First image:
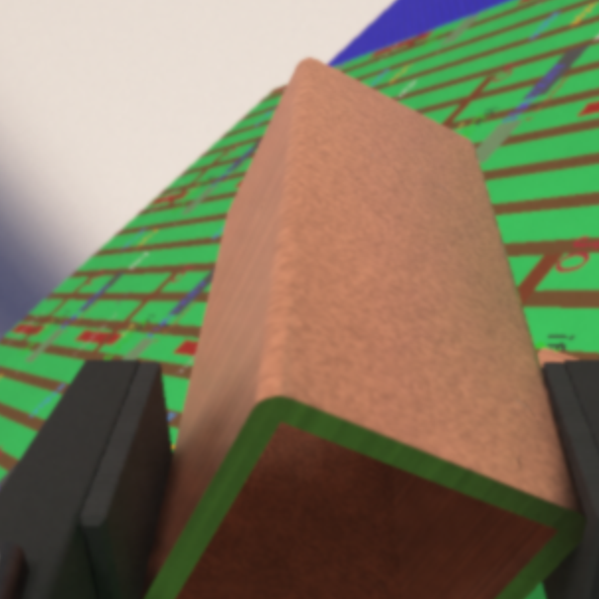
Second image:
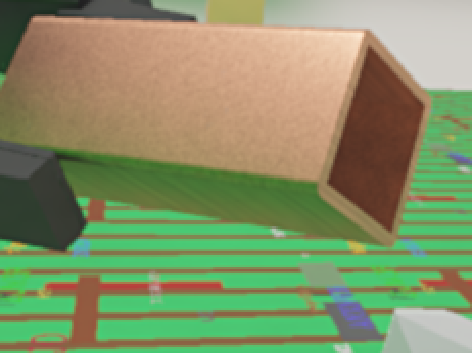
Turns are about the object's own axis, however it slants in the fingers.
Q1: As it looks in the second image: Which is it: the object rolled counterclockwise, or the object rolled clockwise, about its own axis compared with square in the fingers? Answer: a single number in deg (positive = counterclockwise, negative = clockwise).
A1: 27
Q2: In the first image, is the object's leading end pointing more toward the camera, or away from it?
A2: away
